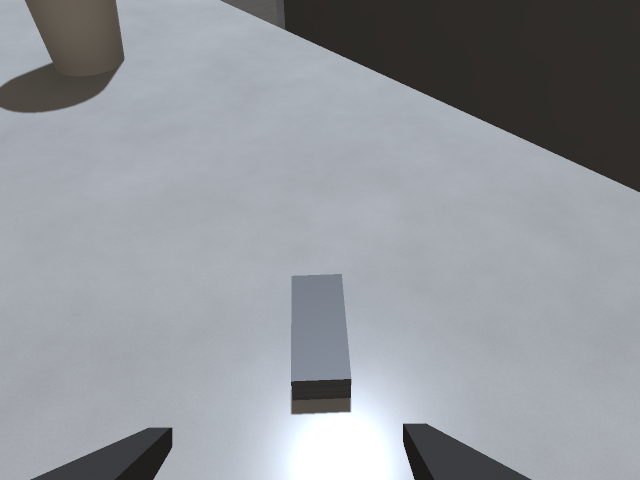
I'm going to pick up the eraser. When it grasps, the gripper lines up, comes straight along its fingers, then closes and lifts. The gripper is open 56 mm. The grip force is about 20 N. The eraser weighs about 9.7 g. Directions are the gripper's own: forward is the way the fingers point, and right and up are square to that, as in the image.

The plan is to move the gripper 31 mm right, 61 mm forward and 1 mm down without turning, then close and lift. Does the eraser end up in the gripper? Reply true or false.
false
